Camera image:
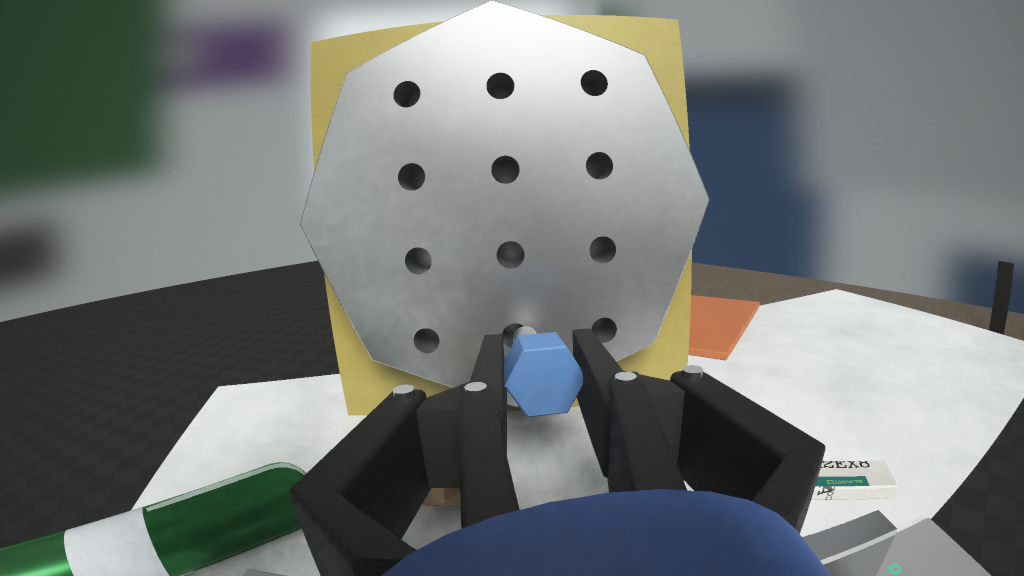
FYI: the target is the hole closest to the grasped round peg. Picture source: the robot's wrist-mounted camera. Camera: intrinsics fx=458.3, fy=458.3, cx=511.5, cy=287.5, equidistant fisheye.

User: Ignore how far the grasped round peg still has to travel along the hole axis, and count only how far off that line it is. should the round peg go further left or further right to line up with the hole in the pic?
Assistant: further left
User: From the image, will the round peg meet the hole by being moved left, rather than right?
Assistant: Yes
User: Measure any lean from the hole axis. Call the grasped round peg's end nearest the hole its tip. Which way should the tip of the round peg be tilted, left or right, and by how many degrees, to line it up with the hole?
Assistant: Right, 5 degrees
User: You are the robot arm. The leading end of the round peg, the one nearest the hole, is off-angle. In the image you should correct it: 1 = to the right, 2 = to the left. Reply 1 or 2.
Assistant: 1
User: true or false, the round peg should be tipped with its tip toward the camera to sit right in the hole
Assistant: true
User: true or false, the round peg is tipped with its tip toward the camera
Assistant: false
